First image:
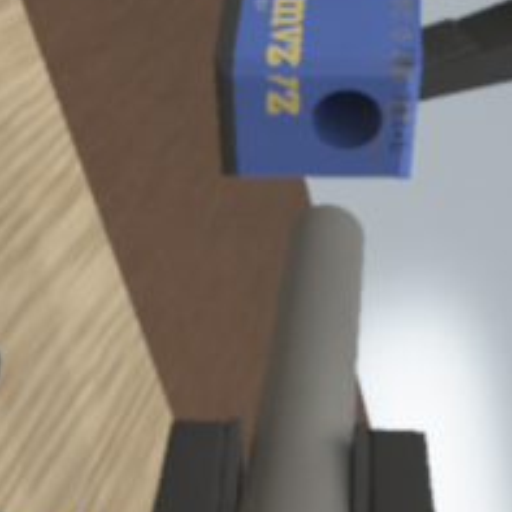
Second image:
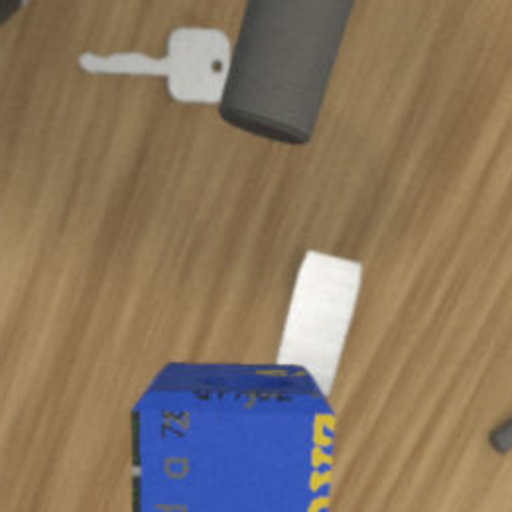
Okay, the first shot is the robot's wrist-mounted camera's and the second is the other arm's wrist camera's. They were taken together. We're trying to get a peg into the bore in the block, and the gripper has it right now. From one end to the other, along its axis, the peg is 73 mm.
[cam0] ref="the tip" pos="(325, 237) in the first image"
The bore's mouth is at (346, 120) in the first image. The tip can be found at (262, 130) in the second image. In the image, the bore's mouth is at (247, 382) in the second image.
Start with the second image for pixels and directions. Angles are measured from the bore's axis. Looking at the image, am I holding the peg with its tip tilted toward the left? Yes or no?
Yes

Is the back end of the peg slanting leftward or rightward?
It slants rightward.

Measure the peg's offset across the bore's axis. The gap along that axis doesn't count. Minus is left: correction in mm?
-0.6 mm

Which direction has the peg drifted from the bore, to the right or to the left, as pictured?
It has drifted to the right.
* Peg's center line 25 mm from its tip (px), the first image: (314, 331)
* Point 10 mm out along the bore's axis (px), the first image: (344, 162)
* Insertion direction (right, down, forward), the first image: [0.11, -0.80, 0.59]
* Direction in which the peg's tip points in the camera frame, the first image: [0.14, -0.60, 0.78]
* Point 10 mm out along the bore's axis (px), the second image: (250, 294)
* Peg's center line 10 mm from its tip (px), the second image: (292, 29)
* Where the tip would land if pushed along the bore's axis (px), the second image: (252, 380)
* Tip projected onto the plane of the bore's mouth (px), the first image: (333, 116)

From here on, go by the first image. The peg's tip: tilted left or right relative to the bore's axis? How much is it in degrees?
1° right
